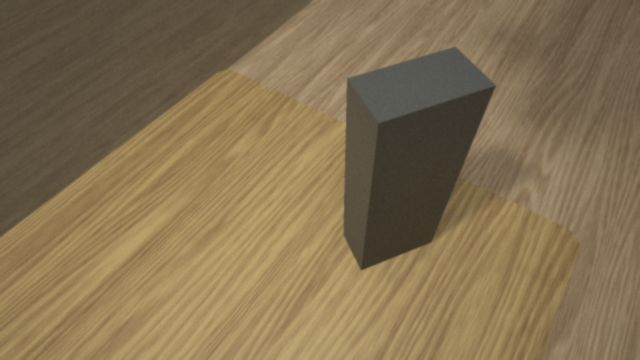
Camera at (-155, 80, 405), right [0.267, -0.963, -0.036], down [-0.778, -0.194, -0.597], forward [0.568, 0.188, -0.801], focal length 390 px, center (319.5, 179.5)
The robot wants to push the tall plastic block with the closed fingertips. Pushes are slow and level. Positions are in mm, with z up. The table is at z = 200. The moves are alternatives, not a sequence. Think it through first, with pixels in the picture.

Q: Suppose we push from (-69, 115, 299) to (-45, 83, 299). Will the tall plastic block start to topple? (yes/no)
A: Center of mass: (399, 179)
Path: (301, 151) to (399, 119)
The push is 99 mm up, and the edge of the base is 22 mm past the center of mass.
Tipping takes table friction over about 0.2, and most tables have more.
Answer: yes

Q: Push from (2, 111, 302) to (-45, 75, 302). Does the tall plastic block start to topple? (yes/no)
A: Center of mass: (399, 179)
Path: (355, 33) to (422, 117)
The push is 102 mm up, and the edge of the base is 12 mm past the center of mass.
Tipping takes table friction over about 0.1, and most tables have more.
Answer: yes
